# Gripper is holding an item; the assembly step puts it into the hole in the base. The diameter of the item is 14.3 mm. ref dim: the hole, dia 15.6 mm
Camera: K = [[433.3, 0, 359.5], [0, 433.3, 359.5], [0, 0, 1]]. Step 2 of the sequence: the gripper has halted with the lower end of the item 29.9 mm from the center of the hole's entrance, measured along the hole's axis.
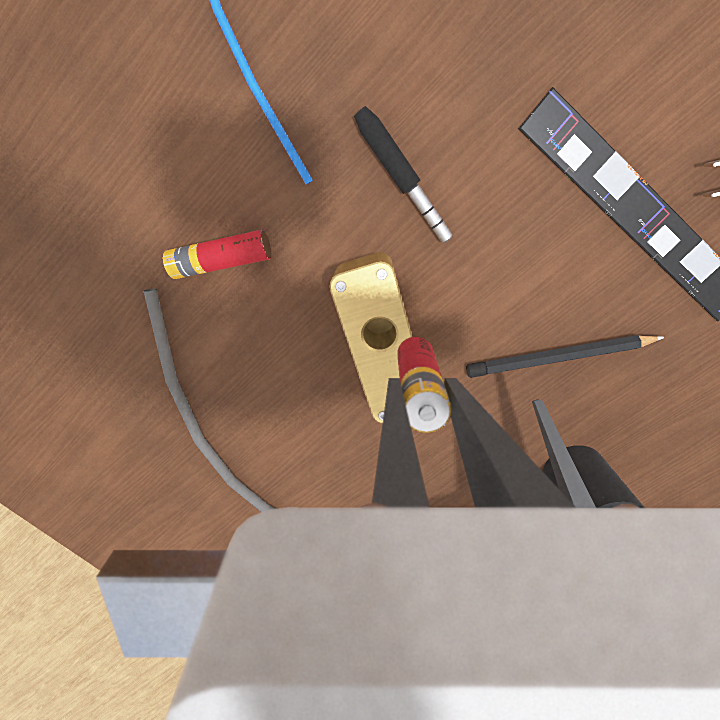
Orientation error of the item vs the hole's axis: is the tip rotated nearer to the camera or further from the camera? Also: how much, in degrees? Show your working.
Tip at (415, 353)
50 mm back along its center line: (427, 412)
If it were straight, that would be at (429, 414)
The difference has a component of 3.2 px nearer to the camera
At about 3.01 px/mm, that's 3.2 / 3.01 = 1.1 mm
Its tail end leans asin(1.1 / 50) = 1° that way, so its tip points further from the camera
Answer: Further, 1°
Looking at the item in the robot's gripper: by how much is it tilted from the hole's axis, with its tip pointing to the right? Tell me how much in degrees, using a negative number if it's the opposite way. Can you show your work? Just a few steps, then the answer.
Tip at (415, 353)
50 mm back along its center line: (427, 412)
If it were straight, that would be at (429, 414)
The difference has a component of 2.4 px to the left
At about 3.46 px/mm, that's 2.4 / 3.46 = 0.7 mm
Its tail end leans asin(0.7 / 50) = 1° that way, so its tip points to the right
Answer: 1
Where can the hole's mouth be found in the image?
(379, 334)
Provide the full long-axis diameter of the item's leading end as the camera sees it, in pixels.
36 px
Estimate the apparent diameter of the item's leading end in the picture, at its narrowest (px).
33 px
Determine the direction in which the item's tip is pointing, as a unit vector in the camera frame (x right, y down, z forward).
[0.05, -0.36, 0.93]
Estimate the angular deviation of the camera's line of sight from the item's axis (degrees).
20°
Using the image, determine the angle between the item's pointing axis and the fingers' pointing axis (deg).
3°
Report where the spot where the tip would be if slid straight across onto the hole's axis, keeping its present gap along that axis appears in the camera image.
(380, 358)
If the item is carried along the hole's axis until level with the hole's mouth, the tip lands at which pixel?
(409, 329)
